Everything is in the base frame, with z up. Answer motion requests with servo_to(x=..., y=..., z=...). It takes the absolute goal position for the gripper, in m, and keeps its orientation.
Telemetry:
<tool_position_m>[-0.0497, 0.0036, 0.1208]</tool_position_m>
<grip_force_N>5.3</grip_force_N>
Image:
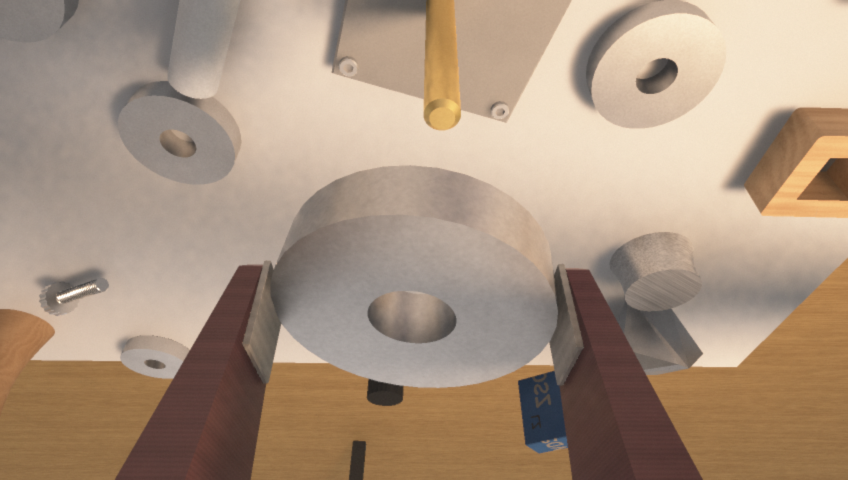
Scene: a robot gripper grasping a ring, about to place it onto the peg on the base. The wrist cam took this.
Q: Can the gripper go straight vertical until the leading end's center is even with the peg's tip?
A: servo_to(x=-0.0497, y=0.0036, z=0.0749)
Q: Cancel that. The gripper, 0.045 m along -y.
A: servo_to(x=-0.0497, y=-0.0414, z=0.1208)
